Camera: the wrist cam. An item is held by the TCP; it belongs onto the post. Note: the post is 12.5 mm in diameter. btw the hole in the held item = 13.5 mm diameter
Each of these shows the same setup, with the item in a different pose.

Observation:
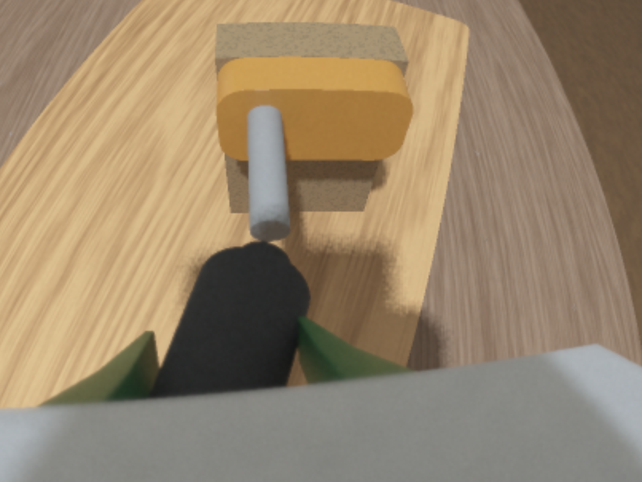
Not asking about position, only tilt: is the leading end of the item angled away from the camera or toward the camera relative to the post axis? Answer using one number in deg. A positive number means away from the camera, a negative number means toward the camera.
+22
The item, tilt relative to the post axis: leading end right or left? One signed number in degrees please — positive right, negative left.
+14
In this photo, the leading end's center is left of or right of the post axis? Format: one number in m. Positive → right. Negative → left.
-0.0023
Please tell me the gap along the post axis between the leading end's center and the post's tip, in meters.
0.0108

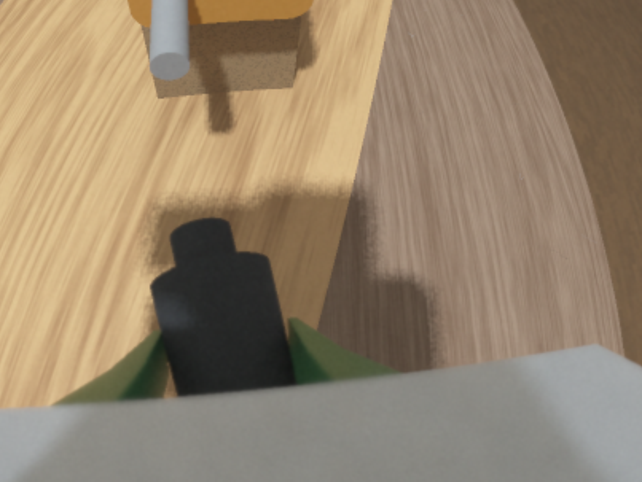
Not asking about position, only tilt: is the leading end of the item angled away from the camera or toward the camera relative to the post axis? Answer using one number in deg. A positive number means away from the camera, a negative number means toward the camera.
-3
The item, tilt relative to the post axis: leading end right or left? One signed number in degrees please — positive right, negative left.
-9
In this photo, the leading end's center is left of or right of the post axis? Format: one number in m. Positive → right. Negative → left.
+0.0068
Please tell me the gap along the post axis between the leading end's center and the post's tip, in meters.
0.0542

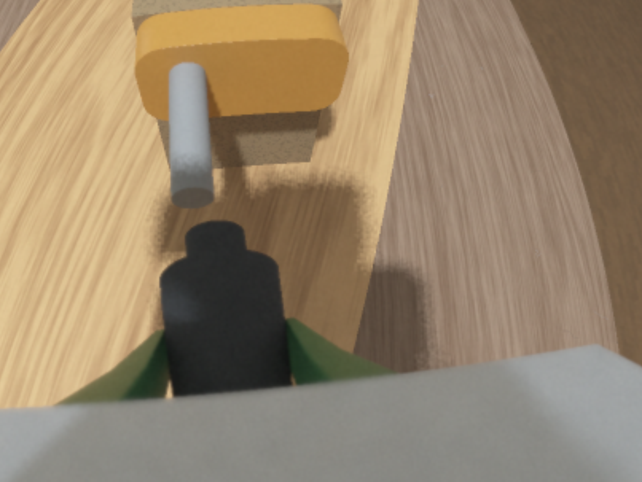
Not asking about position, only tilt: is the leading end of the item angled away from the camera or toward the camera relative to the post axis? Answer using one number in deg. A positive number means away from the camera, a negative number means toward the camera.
+5
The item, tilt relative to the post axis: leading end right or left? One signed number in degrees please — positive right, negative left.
-1
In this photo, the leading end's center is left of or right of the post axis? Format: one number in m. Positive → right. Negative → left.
+0.0054
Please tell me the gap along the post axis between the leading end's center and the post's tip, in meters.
0.0124

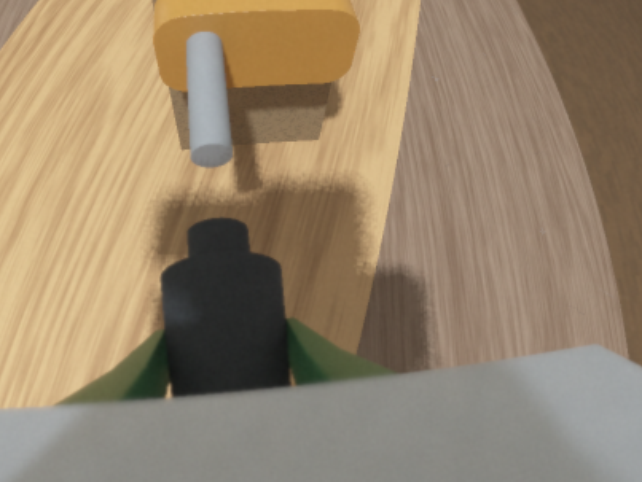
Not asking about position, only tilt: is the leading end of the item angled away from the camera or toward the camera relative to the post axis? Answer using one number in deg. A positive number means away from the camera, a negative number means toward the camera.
0
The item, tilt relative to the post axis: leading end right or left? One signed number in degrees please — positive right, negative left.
0
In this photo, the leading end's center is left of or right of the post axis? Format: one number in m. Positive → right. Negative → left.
0.0000
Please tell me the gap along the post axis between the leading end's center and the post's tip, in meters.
0.0248

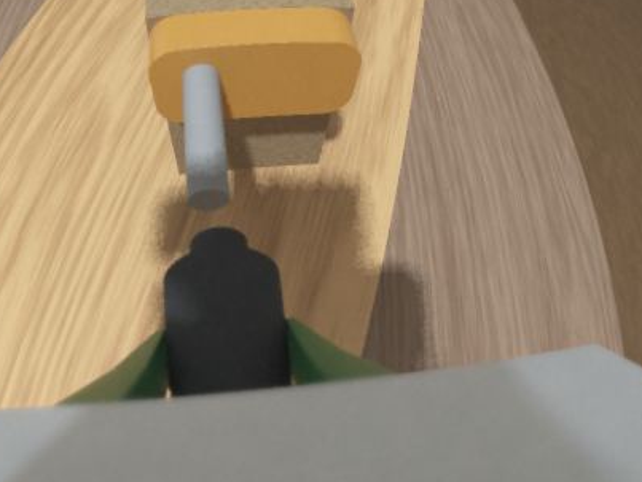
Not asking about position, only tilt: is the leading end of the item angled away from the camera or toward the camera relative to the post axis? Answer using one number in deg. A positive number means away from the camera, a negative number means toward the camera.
+14
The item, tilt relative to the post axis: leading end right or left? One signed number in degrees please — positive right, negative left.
0
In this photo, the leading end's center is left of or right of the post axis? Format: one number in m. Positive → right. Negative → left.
+0.0019
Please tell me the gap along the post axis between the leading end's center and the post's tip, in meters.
0.0123

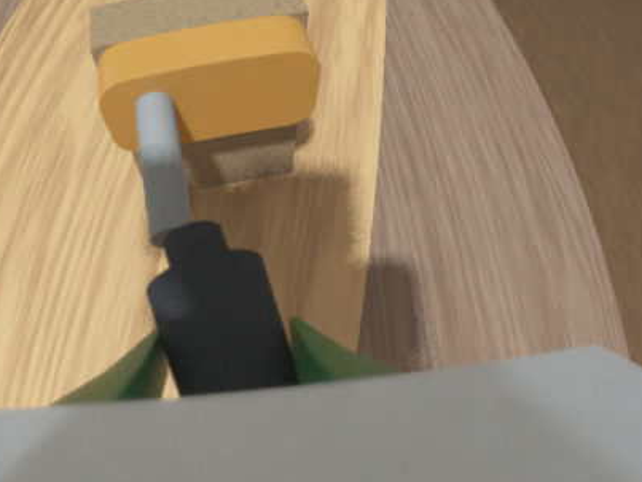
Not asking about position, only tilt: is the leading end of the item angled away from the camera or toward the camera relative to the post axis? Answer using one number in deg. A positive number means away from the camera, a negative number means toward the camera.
0
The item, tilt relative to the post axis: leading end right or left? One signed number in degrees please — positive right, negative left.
-6
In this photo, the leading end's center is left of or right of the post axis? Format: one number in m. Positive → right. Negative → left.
+0.0054
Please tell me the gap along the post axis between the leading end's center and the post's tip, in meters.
0.0011

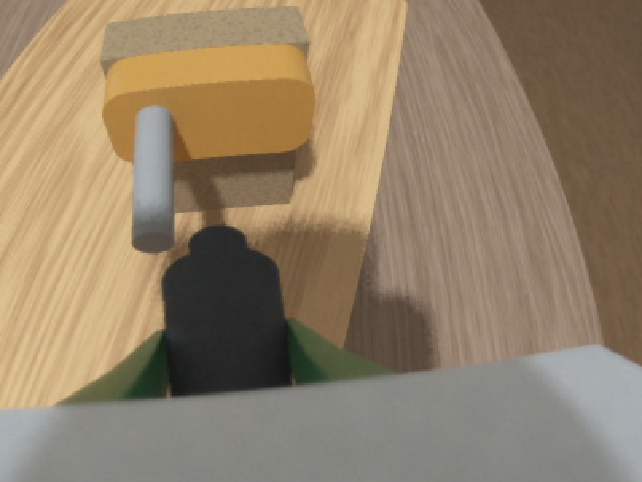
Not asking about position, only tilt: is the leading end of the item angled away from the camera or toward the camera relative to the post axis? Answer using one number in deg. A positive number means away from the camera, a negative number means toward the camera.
+8
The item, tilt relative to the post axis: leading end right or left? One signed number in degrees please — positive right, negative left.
0
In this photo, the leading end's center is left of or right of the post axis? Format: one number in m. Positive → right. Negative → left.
+0.0184
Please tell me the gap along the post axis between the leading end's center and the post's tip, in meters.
0.0017

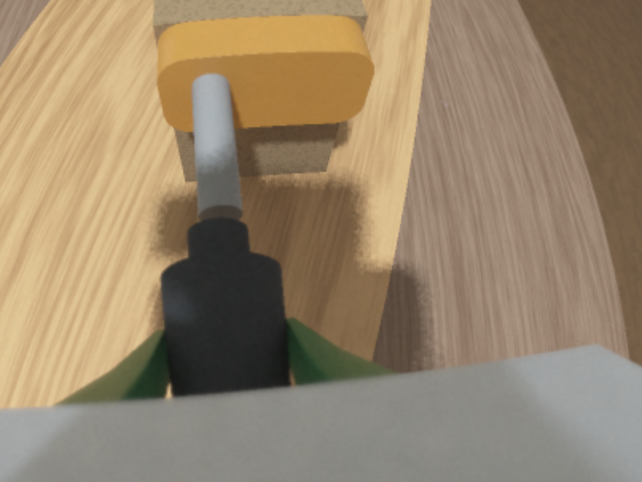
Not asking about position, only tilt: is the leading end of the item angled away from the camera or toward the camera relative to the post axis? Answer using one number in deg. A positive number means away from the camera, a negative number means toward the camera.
0
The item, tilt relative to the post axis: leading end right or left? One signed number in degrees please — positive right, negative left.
0
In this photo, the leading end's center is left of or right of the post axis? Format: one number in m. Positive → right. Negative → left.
-0.0013
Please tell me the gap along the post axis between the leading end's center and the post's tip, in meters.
0.0059
